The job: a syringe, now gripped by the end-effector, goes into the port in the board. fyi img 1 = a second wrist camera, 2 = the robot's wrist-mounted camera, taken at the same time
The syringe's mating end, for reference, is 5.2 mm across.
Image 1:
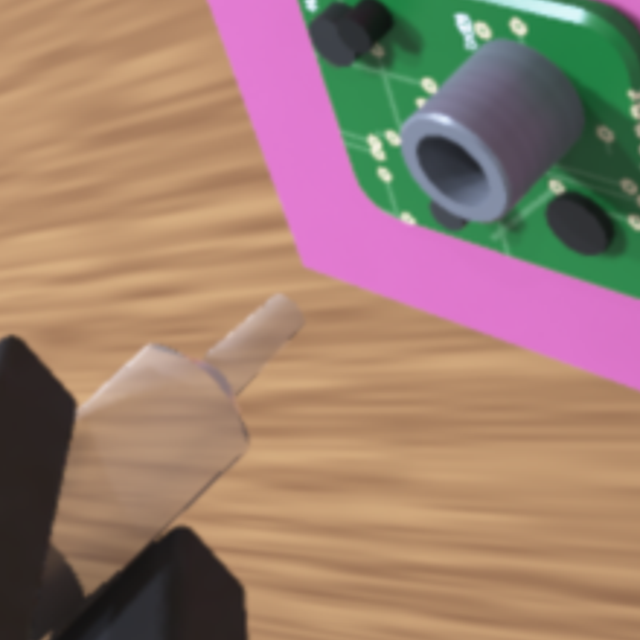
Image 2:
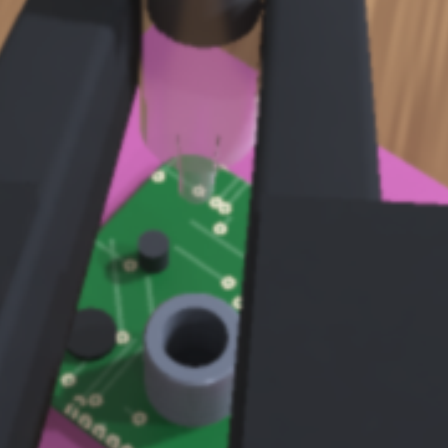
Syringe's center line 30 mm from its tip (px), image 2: (202, 40)
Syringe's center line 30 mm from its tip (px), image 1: (83, 506)
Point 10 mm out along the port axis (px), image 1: (388, 235)

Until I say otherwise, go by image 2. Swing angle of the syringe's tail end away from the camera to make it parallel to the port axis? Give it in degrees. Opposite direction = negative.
-1.0

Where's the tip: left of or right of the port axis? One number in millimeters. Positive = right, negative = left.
0.2
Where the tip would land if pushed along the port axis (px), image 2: (195, 262)

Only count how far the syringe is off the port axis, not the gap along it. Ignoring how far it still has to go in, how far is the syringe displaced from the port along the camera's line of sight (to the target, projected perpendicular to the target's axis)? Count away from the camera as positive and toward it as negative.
+11.1 mm
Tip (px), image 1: (289, 310)
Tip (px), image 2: (196, 189)
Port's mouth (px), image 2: (194, 337)
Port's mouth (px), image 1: (452, 170)
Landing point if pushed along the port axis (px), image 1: (399, 199)
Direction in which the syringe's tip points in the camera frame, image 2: [-0.02, 0.65, 0.76]

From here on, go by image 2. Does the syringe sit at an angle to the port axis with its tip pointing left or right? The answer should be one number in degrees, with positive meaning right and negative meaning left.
-1.3

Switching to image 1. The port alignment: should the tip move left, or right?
Right

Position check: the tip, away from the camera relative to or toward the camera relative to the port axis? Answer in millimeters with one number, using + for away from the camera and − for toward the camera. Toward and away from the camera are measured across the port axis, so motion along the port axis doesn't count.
11.0

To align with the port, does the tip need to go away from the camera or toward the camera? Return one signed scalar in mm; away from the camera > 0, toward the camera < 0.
-11.0
